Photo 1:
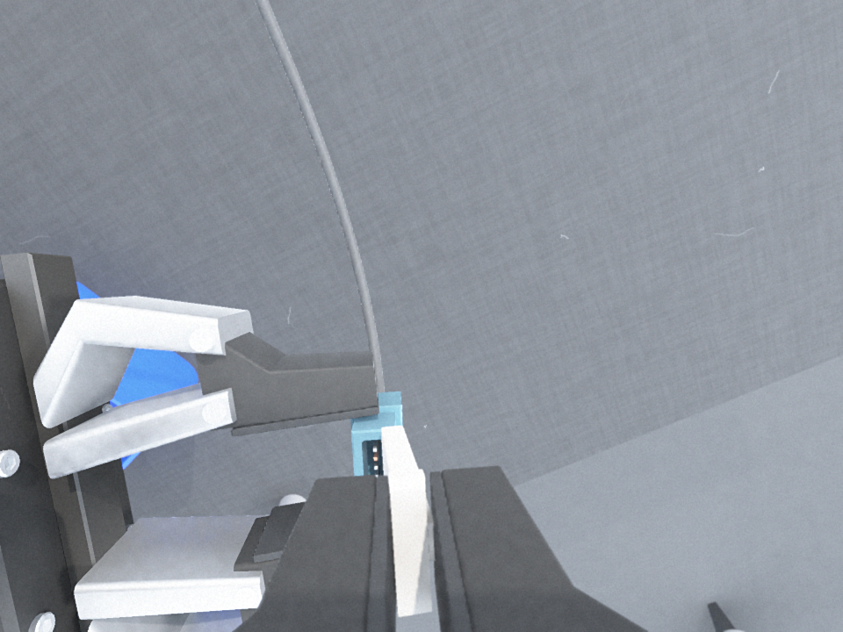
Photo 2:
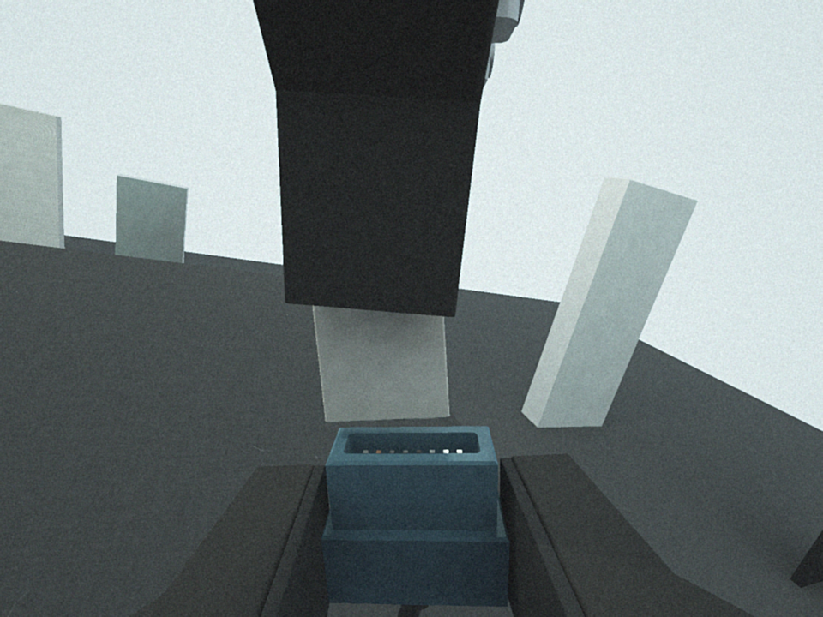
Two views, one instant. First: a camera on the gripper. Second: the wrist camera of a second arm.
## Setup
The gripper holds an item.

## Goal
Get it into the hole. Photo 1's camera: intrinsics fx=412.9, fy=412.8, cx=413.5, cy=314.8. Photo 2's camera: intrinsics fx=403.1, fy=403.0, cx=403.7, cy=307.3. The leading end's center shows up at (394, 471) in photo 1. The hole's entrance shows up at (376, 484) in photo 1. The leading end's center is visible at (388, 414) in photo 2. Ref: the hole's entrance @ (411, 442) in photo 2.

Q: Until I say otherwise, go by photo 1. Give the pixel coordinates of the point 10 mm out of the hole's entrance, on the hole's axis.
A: (374, 510)

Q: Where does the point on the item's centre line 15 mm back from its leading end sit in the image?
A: (402, 508)

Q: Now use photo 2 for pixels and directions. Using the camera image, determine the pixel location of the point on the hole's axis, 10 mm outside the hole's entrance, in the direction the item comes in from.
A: (408, 381)

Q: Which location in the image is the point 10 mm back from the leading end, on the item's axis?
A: (383, 353)

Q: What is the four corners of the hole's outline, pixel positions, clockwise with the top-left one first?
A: (349, 433), (476, 432), (481, 453), (342, 453)

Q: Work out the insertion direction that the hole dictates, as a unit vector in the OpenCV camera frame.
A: [0.05, 0.96, 0.27]

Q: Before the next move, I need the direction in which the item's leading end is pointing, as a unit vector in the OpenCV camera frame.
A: [0.07, 0.98, 0.17]

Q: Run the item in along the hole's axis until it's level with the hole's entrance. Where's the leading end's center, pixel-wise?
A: (389, 427)

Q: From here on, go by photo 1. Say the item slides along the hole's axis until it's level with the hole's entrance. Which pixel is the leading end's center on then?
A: (394, 466)

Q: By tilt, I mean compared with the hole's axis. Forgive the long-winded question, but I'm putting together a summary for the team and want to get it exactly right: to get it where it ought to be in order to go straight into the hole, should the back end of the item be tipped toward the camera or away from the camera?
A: Away

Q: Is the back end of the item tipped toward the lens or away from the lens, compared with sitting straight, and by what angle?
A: Toward the lens, 3°

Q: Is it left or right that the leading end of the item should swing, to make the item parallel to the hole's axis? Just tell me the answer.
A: right

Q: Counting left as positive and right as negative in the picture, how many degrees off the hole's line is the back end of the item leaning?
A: -6°

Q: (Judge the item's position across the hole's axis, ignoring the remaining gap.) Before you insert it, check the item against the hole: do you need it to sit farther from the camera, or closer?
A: Farther

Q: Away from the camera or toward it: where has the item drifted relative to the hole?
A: Toward it

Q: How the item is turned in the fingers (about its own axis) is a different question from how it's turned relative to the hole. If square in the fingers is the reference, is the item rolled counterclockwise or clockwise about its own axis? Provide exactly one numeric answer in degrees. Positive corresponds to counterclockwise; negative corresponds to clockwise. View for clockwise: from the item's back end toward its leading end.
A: 0

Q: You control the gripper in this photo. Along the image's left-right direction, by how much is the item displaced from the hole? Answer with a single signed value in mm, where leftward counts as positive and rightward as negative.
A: -3.6 mm

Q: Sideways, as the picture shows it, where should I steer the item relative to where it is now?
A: Further left
